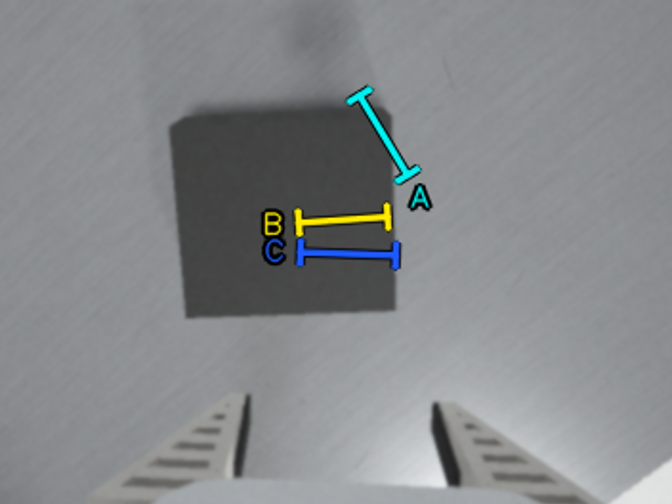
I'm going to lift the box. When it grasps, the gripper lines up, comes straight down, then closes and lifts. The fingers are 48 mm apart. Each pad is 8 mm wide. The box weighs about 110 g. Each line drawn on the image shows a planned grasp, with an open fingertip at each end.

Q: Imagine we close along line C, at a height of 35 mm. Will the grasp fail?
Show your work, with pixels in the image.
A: Open fingertips: (300, 252) and (395, 255)
Way in: a finger hits the box at (299, 262).
Answer: Yes.
